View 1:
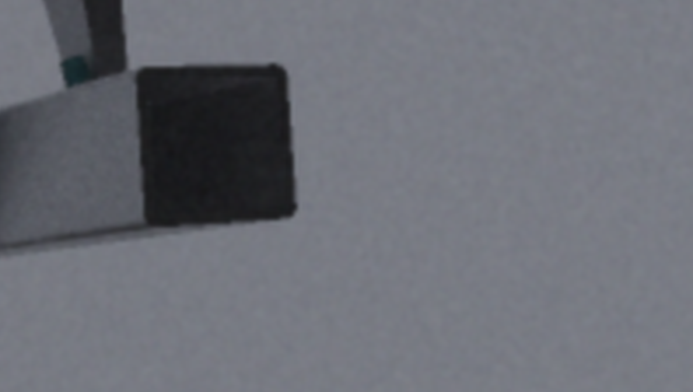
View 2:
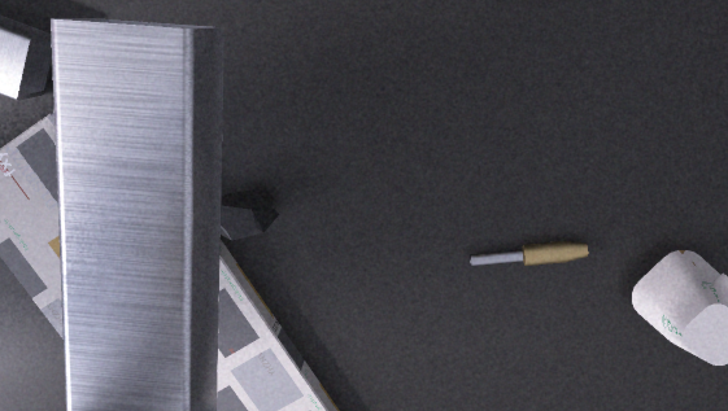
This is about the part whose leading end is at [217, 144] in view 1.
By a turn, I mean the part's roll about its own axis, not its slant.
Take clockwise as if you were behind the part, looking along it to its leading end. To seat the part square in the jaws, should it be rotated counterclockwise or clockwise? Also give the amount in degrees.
10 degrees clockwise
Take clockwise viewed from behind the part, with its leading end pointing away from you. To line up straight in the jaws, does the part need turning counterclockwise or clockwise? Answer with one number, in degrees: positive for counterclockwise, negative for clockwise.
-10
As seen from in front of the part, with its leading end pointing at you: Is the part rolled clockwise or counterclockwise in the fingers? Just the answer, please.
clockwise
